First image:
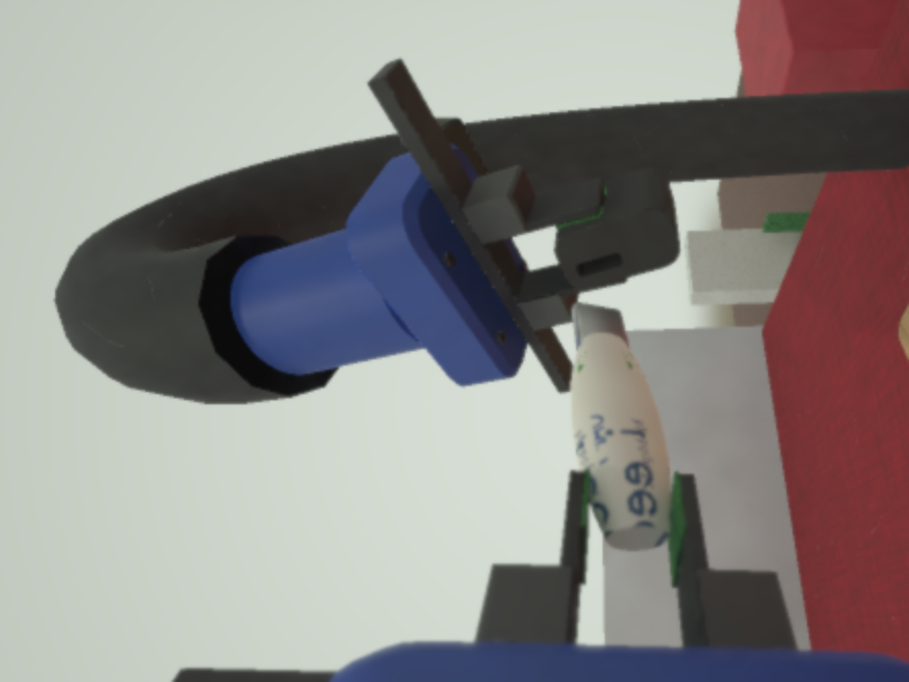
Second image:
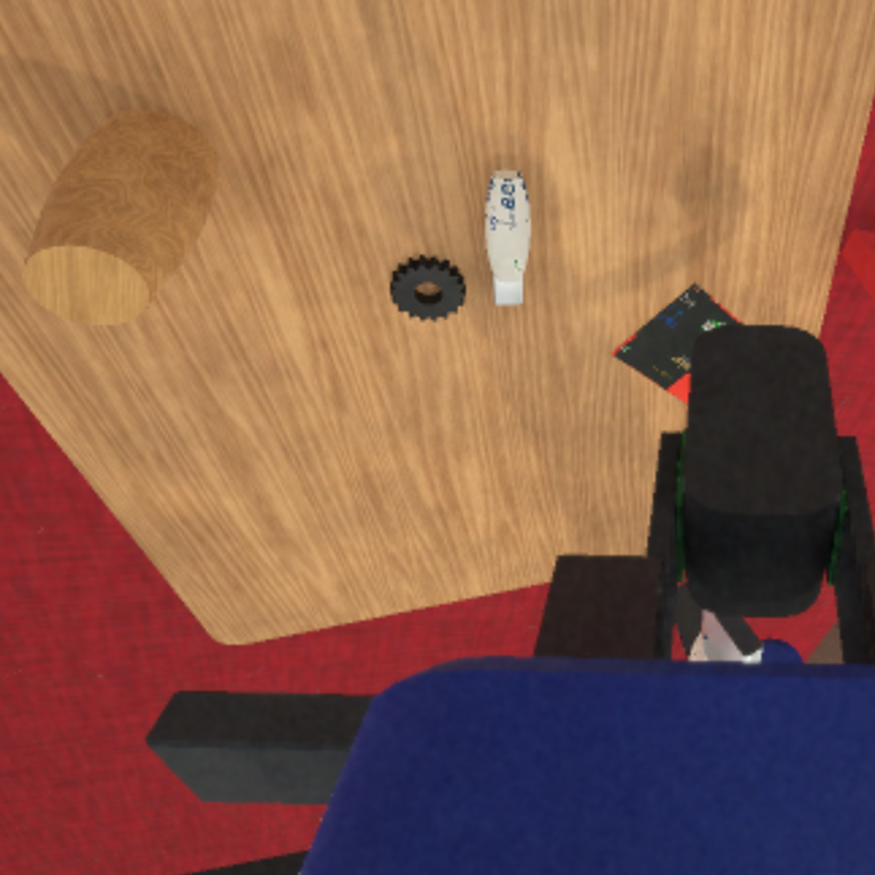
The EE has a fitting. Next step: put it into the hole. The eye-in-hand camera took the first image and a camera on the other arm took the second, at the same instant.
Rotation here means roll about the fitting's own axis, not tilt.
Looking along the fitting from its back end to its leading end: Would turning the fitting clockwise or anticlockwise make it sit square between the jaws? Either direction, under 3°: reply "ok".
anticlockwise
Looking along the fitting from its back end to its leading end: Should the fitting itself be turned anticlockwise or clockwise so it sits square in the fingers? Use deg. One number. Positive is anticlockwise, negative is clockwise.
+16
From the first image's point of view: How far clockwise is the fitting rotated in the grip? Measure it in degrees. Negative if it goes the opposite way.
+16
